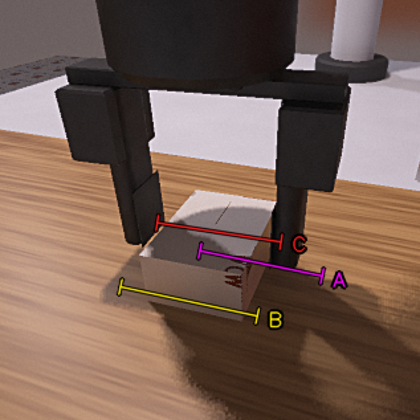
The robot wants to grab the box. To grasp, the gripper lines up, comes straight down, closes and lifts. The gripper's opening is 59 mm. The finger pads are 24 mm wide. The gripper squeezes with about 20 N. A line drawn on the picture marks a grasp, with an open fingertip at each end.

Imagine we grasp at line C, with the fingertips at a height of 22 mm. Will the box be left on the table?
No.
